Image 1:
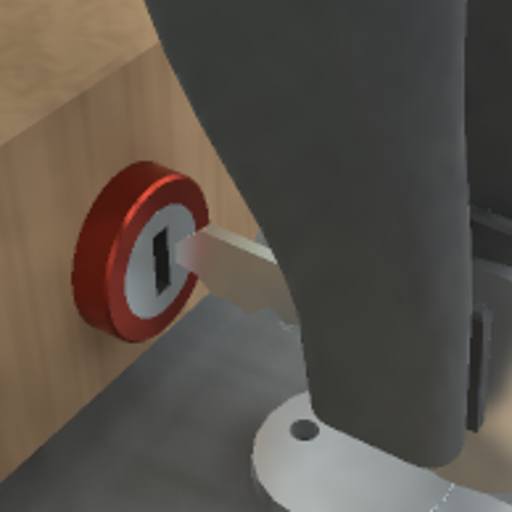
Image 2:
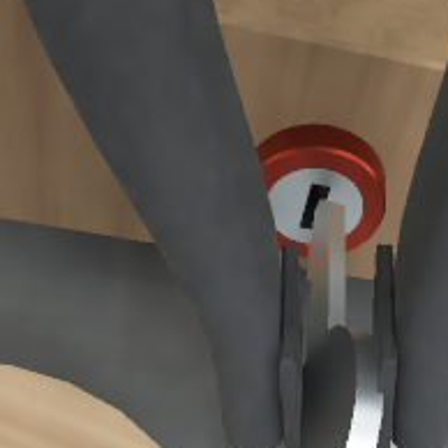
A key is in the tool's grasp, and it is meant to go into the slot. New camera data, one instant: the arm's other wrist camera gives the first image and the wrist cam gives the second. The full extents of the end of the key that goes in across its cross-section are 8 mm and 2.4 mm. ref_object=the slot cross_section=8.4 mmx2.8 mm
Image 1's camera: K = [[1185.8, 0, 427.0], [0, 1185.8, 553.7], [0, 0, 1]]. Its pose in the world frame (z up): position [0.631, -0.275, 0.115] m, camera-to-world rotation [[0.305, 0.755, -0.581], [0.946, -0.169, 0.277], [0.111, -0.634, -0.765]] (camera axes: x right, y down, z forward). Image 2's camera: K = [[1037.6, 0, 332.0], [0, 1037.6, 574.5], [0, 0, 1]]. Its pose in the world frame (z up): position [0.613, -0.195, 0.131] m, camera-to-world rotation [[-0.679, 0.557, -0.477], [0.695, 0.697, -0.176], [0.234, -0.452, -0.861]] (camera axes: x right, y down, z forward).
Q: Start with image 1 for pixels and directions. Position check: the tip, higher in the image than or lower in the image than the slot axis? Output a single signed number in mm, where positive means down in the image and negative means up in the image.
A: -2.3

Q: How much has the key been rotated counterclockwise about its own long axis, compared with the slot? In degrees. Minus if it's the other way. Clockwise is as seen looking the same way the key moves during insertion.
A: -10

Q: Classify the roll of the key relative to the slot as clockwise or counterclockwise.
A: Clockwise

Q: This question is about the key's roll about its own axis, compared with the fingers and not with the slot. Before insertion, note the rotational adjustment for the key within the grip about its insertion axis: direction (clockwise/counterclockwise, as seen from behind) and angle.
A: Counterclockwise, 24°

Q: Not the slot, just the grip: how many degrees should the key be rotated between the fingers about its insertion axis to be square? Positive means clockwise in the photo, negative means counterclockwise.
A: -24°
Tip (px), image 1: [181, 248]
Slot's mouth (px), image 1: [161, 262]
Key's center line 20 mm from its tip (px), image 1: [329, 313]
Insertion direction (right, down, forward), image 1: [-0.88, -0.42, 0.22]
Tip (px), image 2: [325, 208]
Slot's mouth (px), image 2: [314, 207]
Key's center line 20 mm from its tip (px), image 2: [324, 317]
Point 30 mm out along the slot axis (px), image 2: [314, 373]
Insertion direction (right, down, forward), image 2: [-0.01, -0.89, 0.46]
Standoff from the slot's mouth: 2.2 mm
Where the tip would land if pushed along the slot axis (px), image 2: [325, 197]
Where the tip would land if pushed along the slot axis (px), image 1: [165, 242]
